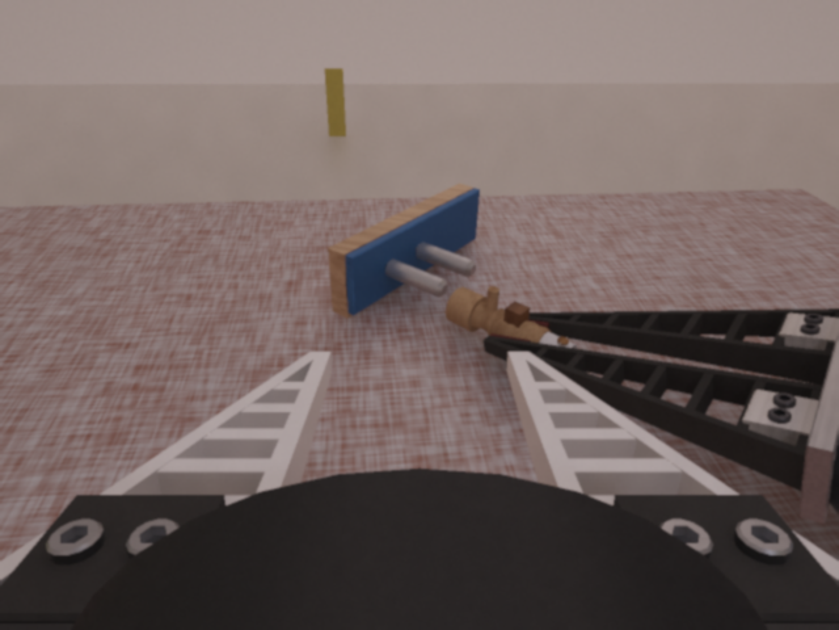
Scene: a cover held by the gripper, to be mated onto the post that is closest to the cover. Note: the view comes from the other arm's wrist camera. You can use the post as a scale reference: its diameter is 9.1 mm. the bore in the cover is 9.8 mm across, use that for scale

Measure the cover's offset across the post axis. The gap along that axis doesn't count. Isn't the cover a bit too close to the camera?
No

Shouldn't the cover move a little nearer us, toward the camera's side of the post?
Yes

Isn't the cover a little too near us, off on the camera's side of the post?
No

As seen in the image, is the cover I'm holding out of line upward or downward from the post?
downward

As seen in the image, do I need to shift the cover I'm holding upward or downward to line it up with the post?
upward

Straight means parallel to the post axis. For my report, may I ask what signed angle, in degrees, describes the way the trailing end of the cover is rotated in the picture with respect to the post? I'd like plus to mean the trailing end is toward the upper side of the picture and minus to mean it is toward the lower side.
-1.9°

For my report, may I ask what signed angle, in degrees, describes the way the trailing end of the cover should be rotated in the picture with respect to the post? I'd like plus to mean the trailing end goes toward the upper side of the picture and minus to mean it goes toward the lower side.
+1.9°
